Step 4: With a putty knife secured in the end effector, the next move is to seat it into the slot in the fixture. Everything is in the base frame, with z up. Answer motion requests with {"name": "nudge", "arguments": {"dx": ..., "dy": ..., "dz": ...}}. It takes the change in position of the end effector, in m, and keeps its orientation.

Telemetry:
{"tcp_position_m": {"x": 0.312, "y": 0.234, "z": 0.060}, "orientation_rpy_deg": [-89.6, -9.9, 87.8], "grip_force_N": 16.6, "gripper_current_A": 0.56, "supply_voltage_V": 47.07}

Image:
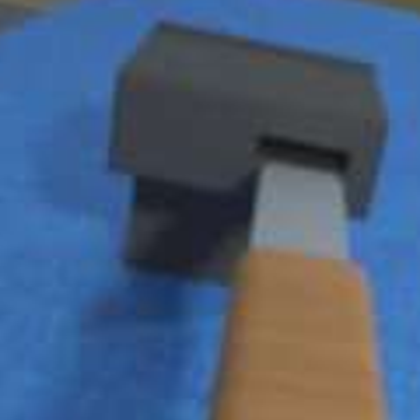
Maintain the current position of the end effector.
{"name": "nudge", "arguments": {"dx": 0.000, "dy": 0.000, "dz": 0.000}}
